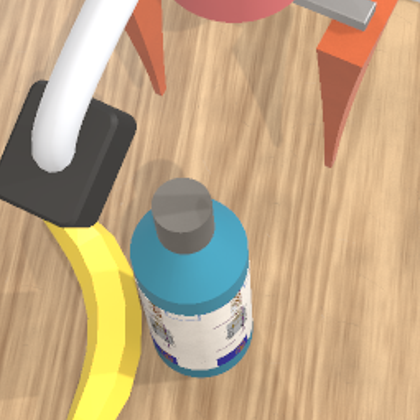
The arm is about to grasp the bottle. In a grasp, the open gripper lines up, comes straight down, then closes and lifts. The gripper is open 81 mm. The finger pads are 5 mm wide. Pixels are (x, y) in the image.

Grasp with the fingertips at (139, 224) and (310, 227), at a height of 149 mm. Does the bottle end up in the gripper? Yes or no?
Yes
